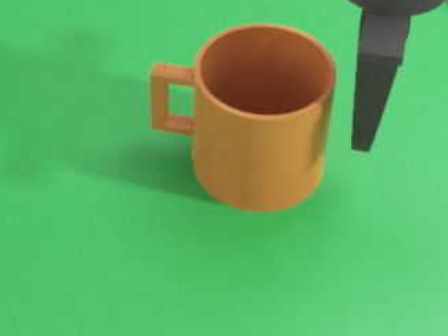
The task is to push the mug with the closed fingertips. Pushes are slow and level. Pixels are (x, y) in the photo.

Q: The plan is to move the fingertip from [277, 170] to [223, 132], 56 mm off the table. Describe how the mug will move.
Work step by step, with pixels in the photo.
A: In the photo, it goes mostly left.
The center of mass is at [251, 123]. Projected to the push's height, it's at [253, 99].
The push's line passes below the center of mass.
Pushing left, below the center of mass, turns it clockwise.
Answer: It slides, and turns clockwise by about 30° (seen from above).
